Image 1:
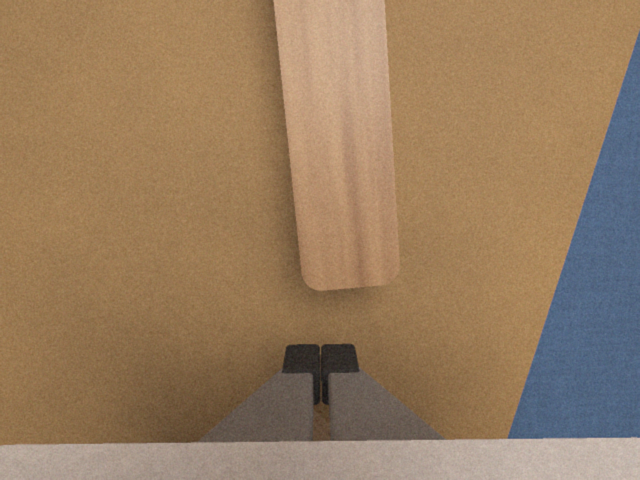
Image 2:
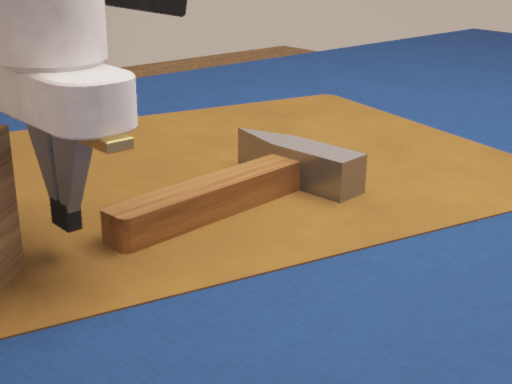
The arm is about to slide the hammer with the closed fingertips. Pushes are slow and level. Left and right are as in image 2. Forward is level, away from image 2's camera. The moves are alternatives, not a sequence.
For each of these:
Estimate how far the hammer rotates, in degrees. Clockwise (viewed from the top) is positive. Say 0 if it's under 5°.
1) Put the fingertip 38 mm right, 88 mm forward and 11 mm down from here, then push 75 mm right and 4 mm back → -34
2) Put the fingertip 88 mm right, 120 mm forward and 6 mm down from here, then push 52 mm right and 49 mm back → -58
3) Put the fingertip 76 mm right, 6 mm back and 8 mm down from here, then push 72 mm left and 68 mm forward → 29
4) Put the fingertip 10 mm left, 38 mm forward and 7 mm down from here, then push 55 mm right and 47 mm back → -18
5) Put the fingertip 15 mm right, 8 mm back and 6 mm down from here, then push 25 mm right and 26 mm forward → 0
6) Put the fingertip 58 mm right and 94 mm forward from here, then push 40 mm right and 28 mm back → -26
